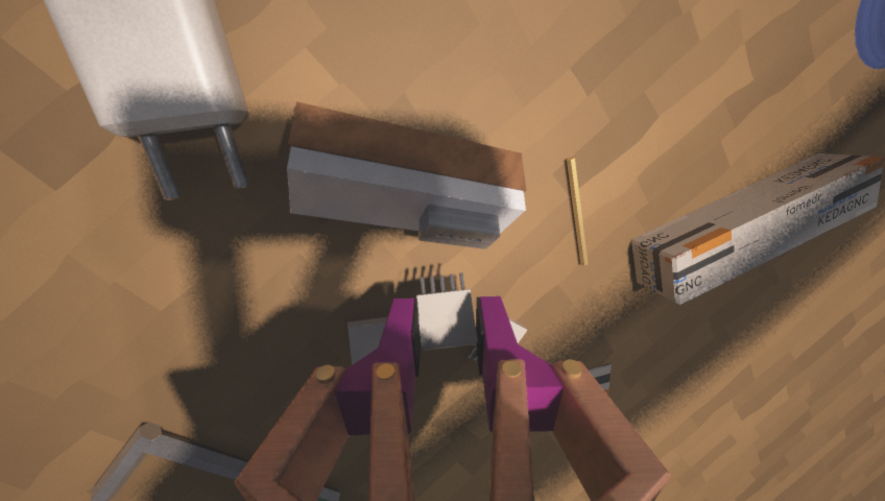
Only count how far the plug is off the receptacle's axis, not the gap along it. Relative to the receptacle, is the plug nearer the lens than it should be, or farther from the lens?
Farther
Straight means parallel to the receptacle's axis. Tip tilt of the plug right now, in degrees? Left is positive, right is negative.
+5.3°
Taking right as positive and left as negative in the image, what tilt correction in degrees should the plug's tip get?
5.3°
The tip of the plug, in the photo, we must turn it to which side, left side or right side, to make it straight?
right
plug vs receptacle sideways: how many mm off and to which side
7 mm, left
